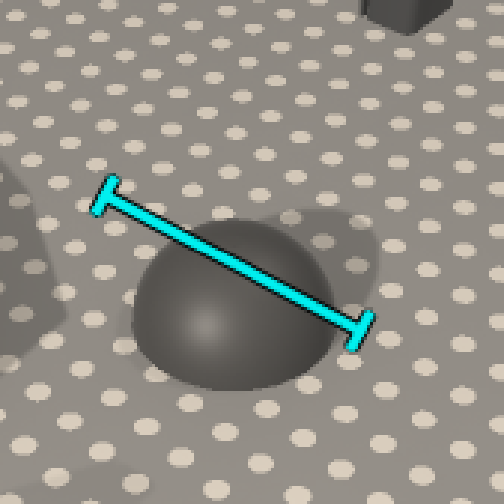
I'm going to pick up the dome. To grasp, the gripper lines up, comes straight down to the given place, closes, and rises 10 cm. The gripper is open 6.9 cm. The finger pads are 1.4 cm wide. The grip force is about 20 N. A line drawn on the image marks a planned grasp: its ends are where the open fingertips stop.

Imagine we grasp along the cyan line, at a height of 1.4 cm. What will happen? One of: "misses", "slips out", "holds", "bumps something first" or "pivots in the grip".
slips out
